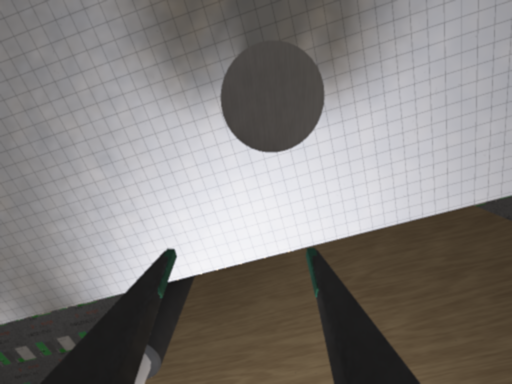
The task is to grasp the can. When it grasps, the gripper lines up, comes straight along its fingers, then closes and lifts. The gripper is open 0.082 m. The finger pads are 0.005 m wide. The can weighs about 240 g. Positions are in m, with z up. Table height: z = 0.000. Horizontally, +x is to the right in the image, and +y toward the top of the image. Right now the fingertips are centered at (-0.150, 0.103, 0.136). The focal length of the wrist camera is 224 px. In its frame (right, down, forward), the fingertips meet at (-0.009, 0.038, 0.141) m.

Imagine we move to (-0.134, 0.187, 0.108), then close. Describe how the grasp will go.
It's held firmly, and lifts cleanly.

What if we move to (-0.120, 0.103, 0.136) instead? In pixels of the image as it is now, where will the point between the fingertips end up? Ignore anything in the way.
(288, 252)

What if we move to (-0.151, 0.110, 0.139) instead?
(239, 245)

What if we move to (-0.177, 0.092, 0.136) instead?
(200, 266)

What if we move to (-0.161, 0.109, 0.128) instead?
(224, 237)

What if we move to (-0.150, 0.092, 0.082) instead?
(245, 227)

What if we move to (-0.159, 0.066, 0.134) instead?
(229, 295)

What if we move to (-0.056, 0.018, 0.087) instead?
(343, 298)

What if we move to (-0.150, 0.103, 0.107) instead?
(243, 230)
